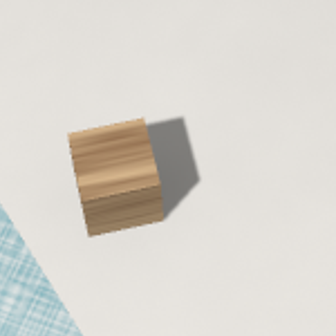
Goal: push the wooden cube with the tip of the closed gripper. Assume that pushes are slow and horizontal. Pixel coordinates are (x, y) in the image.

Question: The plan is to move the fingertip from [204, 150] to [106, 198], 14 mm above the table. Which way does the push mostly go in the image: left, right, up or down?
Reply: left

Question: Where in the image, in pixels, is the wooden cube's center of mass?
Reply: [116, 177]

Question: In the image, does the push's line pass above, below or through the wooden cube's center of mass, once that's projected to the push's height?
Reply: Below it

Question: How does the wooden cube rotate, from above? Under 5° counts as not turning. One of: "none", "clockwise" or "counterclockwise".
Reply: clockwise
